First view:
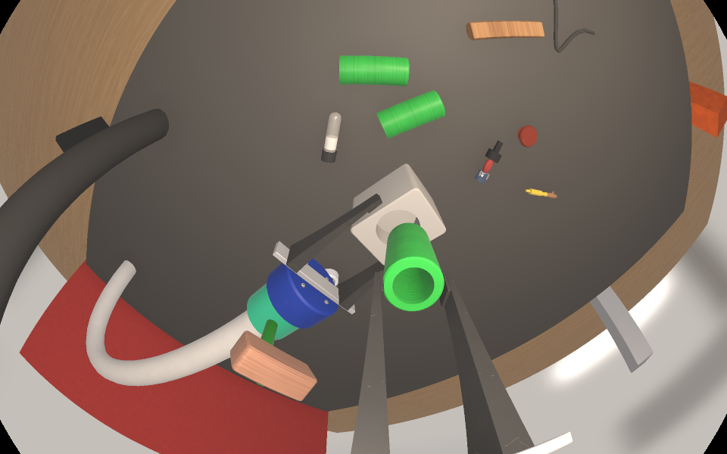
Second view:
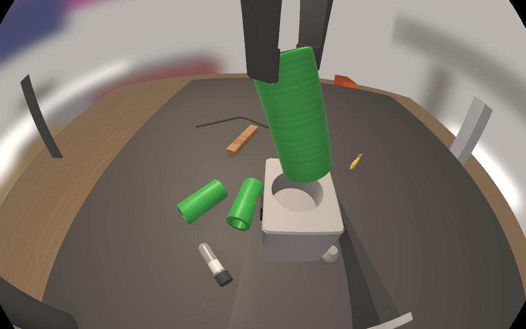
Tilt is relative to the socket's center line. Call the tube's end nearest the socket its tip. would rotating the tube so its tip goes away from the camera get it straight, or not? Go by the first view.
no
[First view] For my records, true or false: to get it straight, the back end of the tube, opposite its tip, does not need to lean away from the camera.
False
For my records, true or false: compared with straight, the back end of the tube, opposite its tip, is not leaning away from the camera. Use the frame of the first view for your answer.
True
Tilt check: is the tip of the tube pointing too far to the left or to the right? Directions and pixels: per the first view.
right
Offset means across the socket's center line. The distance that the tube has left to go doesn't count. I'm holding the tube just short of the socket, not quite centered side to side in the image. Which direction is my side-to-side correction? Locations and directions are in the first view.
Leftward.
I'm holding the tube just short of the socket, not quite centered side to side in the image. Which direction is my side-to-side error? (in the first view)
Rightward.
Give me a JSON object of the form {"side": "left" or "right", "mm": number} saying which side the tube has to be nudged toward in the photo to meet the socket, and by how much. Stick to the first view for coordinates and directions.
{"side": "left", "mm": 6.1}
